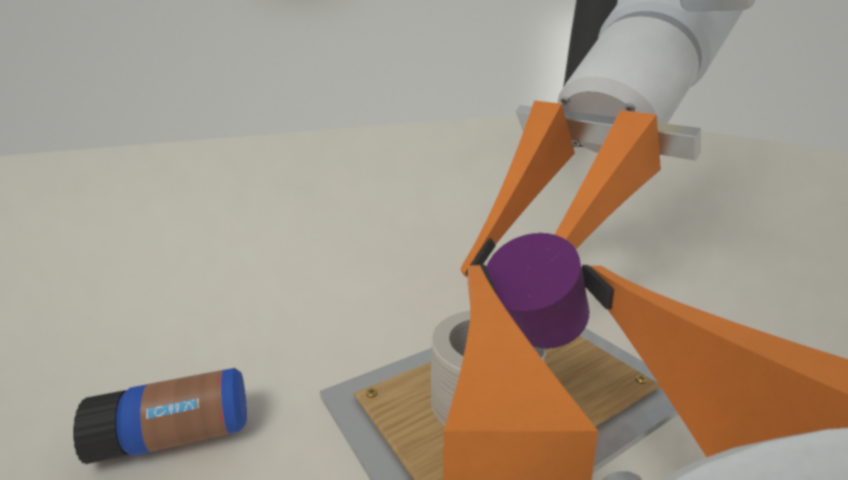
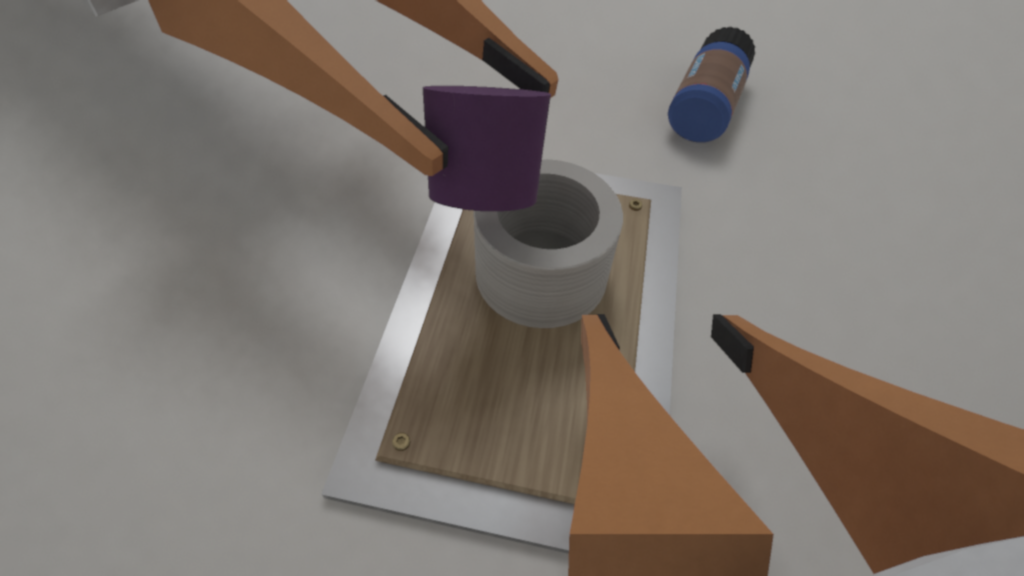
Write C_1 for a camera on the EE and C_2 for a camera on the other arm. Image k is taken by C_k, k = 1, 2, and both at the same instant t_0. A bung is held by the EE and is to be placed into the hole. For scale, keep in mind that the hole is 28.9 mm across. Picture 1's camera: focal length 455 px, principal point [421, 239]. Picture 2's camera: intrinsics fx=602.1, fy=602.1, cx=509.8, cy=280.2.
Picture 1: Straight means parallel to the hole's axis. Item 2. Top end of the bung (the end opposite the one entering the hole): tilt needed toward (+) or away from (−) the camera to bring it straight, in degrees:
-28°
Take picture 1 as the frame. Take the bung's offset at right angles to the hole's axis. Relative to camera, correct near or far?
Far
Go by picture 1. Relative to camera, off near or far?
Near
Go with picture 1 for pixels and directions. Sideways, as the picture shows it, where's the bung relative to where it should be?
Too far right
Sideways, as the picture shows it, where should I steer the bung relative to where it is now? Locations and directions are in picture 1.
Further left
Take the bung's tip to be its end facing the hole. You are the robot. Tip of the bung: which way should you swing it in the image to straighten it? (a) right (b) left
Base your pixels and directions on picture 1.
b
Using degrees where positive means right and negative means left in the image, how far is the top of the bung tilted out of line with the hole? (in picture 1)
-18°
